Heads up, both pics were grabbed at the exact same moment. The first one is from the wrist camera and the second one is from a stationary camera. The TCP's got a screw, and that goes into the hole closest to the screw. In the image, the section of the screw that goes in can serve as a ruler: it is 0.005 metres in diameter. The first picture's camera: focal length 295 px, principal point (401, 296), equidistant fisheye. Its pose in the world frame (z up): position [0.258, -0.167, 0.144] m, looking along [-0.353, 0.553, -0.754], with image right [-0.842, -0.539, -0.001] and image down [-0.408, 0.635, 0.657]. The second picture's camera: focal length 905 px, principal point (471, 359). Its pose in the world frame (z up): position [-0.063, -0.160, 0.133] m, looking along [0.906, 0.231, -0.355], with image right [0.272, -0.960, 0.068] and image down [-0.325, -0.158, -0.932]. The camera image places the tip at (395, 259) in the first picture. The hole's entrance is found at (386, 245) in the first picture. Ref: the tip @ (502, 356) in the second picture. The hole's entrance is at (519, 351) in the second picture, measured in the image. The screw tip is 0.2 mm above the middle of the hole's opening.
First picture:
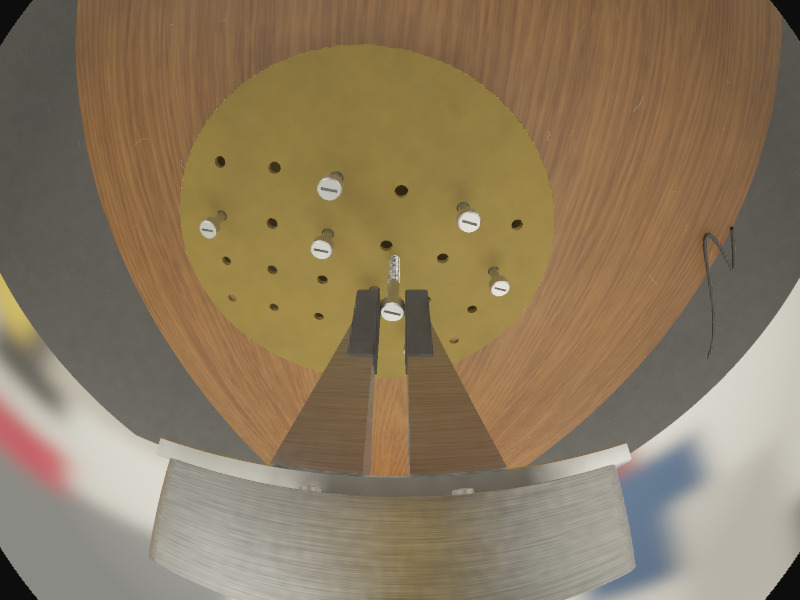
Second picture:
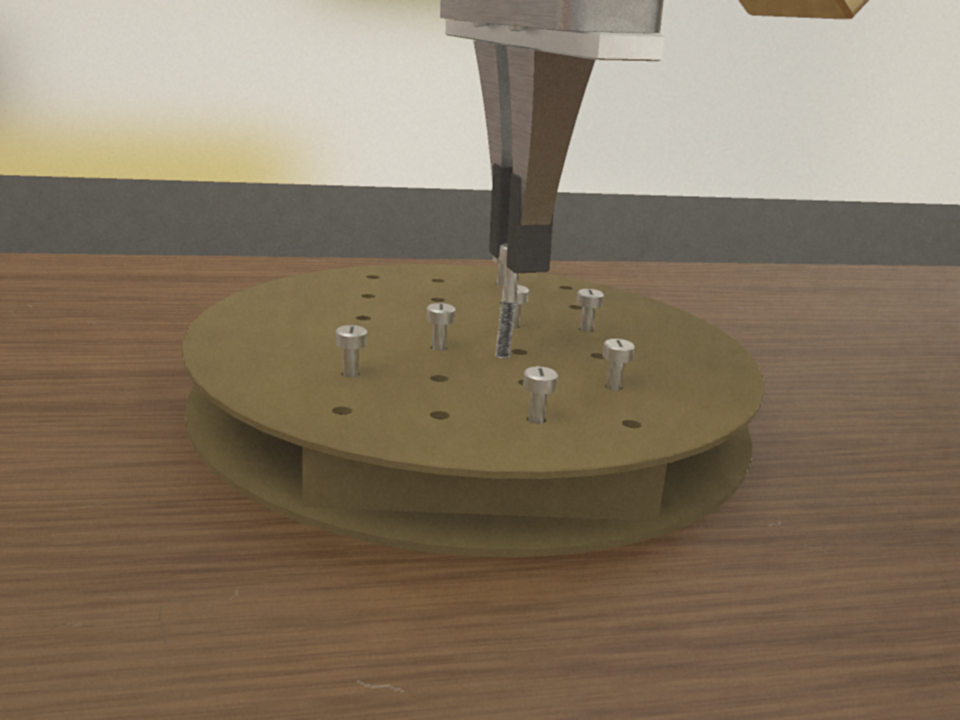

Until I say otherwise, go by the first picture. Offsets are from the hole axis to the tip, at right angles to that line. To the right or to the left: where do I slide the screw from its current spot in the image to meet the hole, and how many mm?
To the left, 4 mm
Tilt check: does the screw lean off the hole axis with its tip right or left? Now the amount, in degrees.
1 deg right
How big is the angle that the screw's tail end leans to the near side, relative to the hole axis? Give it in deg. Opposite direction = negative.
2
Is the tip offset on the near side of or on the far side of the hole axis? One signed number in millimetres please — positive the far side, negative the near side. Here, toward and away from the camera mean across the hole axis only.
7
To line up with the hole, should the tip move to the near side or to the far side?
Near side
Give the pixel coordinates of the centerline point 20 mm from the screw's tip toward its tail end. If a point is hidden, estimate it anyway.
(393, 284)
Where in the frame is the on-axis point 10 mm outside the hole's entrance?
(385, 257)
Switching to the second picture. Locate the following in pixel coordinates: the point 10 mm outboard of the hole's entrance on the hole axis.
(521, 324)
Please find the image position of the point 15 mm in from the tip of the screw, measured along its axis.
(507, 314)
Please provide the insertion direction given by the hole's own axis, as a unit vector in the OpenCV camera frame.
[-0.07, 0.93, 0.36]
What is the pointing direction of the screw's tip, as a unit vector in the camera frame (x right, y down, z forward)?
[-0.10, 0.94, 0.34]
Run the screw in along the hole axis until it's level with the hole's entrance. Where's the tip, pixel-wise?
(502, 356)
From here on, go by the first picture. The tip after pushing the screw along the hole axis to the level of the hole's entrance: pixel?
(395, 259)
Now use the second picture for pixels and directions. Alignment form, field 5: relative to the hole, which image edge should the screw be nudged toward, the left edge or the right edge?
Right edge
